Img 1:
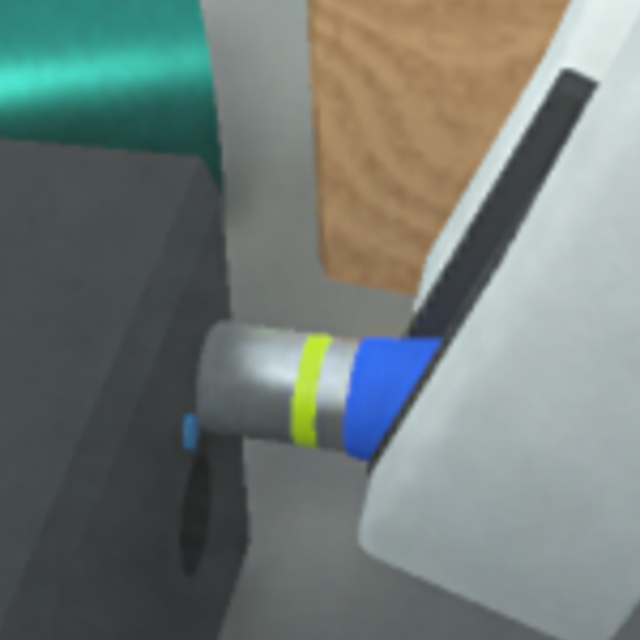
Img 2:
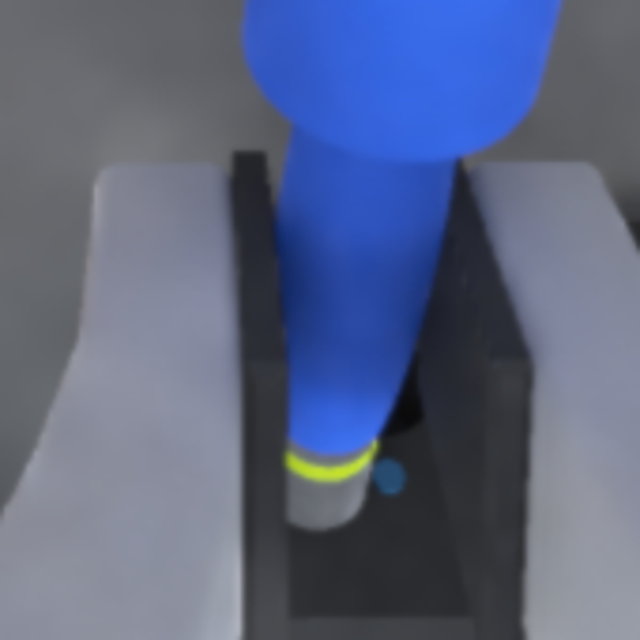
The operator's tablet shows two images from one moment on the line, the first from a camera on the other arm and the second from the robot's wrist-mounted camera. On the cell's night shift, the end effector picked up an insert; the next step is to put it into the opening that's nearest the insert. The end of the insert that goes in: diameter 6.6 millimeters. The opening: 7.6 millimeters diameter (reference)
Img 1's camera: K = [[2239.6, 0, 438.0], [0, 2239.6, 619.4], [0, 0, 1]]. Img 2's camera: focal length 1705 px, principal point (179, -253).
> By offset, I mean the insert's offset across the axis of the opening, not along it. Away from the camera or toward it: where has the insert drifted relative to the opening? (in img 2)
Toward it

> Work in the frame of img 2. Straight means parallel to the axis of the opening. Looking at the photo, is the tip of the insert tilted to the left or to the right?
To the left.

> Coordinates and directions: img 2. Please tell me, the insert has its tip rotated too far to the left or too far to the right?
Too far to the left.

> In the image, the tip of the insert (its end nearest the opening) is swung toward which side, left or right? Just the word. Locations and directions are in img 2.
left

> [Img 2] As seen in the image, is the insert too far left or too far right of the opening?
Too far left

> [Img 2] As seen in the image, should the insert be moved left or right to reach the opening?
Right
